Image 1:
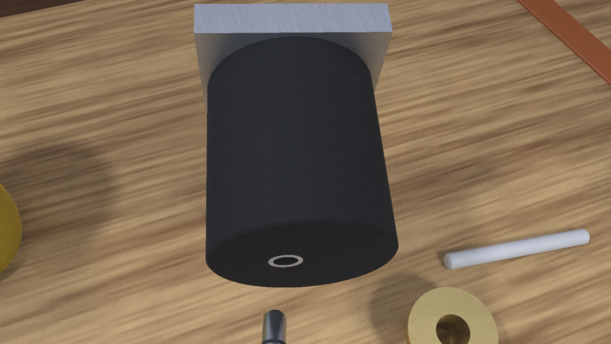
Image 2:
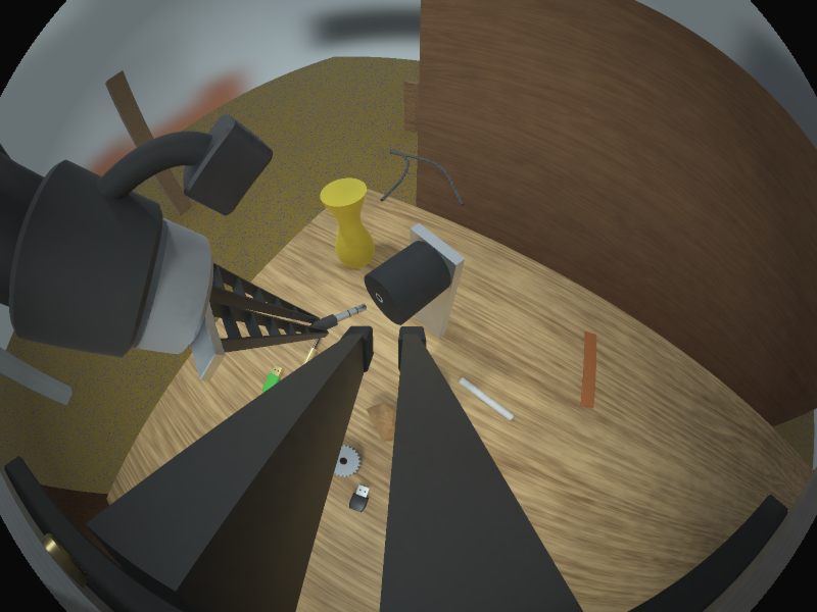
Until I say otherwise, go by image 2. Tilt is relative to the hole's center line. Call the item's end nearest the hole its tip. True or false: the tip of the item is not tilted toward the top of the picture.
True

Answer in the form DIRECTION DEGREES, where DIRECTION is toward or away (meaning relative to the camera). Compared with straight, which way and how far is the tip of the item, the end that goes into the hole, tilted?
away 12.0

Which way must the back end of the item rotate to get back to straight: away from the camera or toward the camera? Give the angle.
Away from the camera, 12.0°

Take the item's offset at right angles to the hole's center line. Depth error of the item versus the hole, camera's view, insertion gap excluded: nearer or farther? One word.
farther

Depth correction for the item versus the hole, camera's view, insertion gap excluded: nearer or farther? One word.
nearer

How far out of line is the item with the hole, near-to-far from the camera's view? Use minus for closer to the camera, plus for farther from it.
+6 mm
